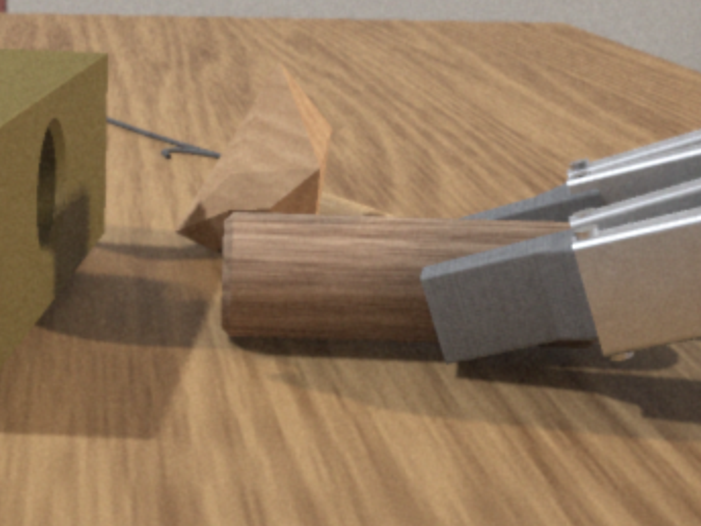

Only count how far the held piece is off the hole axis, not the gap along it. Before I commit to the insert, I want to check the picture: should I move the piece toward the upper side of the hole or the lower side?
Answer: Move it toward the upper side in the picture.
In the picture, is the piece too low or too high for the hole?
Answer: It's too low in the picture.
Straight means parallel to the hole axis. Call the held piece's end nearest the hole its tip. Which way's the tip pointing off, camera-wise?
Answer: Toward the camera.
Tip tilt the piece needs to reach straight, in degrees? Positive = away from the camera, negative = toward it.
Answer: +5°
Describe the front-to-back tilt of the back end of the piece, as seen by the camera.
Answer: Leaning away from the camera
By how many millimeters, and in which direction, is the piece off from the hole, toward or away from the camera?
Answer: 3.8 mm away from the camera
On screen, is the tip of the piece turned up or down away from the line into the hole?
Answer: down
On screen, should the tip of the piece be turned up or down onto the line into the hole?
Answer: up
